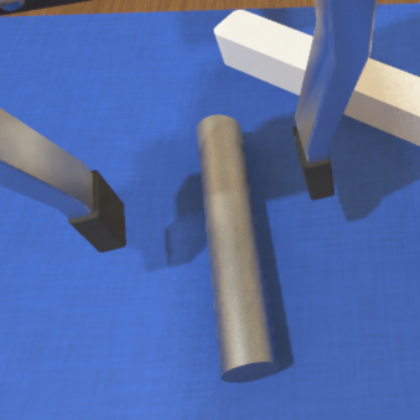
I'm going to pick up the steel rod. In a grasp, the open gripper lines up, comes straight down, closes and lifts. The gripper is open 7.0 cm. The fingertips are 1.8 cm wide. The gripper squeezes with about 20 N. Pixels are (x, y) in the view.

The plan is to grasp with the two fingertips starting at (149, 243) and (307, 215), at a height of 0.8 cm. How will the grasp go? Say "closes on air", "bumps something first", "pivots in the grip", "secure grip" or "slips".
secure grip
